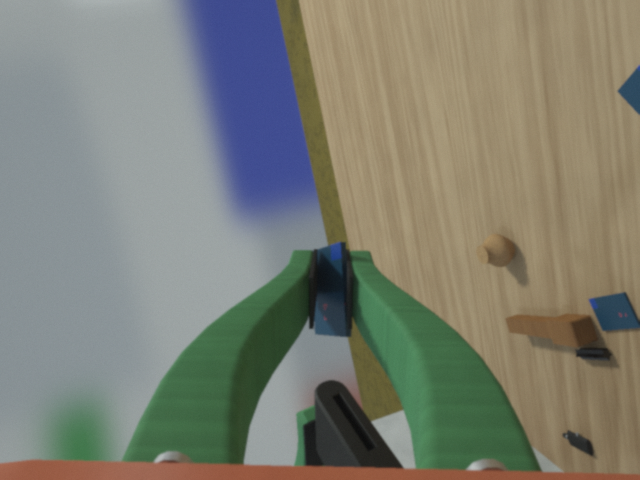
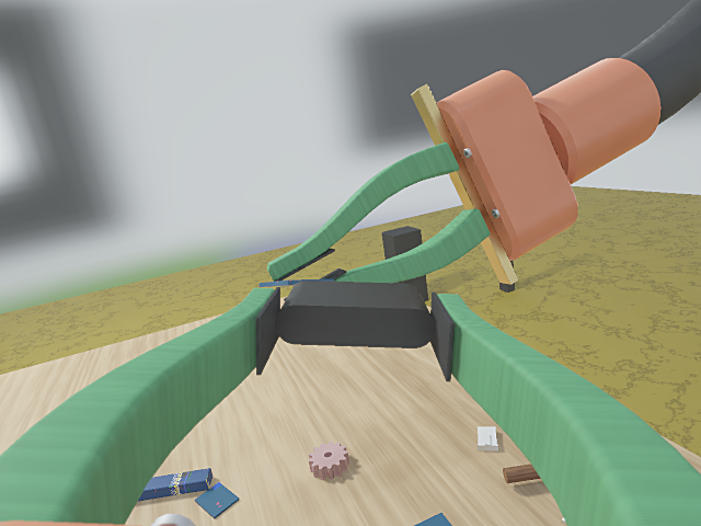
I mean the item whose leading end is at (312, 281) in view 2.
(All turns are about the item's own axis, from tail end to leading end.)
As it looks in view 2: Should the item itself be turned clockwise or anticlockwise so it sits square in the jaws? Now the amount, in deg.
28° anticlockwise

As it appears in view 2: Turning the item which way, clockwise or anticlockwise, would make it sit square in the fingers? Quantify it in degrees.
28° anticlockwise

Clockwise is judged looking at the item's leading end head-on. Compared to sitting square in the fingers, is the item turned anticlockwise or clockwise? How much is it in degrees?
28° clockwise

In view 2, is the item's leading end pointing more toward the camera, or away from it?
Toward

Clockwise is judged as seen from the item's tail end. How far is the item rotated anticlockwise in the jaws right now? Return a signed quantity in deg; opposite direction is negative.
28
